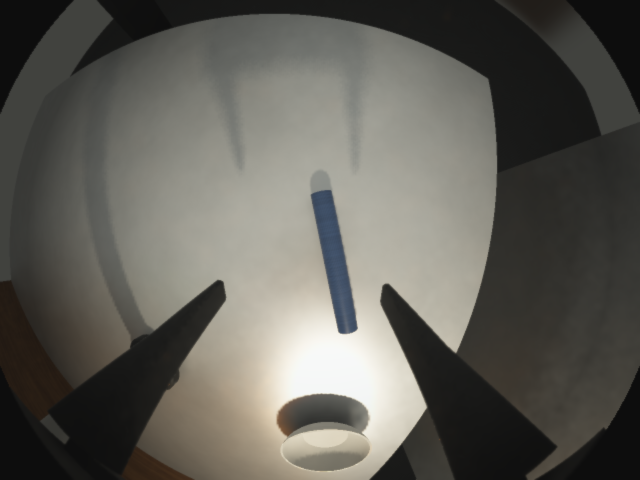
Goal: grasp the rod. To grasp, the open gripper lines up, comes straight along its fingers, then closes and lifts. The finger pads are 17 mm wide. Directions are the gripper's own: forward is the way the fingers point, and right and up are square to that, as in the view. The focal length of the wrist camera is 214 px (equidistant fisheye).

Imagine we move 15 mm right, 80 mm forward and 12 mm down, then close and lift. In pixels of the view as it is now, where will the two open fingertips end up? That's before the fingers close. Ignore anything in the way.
(271, 263) and (373, 264)

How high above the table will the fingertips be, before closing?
11 mm

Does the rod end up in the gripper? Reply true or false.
true

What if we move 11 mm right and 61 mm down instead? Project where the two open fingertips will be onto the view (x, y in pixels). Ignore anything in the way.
(252, 356) and (382, 358)

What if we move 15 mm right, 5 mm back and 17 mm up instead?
(239, 270) and (409, 271)

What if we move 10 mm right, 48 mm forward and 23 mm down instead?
(259, 288) and (374, 289)

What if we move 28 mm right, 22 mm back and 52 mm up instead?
(246, 217) and (450, 222)

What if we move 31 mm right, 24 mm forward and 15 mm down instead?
(277, 294) and (407, 293)

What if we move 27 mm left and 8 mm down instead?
(194, 296) and (338, 305)

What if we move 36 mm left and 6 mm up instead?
(180, 278) and (326, 286)

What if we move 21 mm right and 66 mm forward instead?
(273, 257) and (383, 258)
